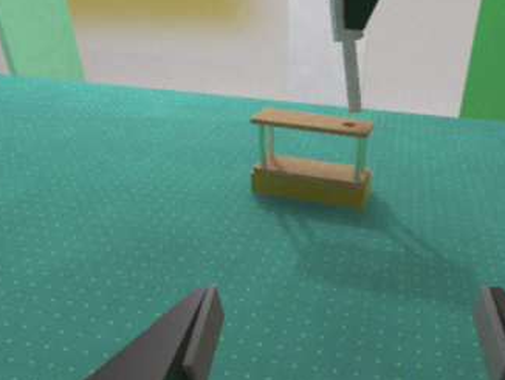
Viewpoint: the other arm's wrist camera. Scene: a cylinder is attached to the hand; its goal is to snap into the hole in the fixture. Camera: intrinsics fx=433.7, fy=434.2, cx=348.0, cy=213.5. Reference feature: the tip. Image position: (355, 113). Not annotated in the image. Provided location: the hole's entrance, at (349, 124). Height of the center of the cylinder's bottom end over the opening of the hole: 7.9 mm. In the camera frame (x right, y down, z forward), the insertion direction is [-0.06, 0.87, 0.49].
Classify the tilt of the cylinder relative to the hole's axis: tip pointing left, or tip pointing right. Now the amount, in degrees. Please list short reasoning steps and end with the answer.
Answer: Tip at (355, 113)
50 mm back along its center line: (348, 34)
If it were straight, that would be at (361, 33)
The difference has a component of 13.1 px left
At about 1.58 px/mm, that's 13.1 / 1.58 = 8.3 mm
Its back end leans asin(8.3 / 50) = 10° that way, so its tip points right
So: right, 10°
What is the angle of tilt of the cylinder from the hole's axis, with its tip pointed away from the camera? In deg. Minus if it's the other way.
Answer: -15
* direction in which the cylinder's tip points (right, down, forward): [0.10, 0.96, 0.24]
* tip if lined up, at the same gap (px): (350, 113)
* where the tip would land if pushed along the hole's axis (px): (354, 124)
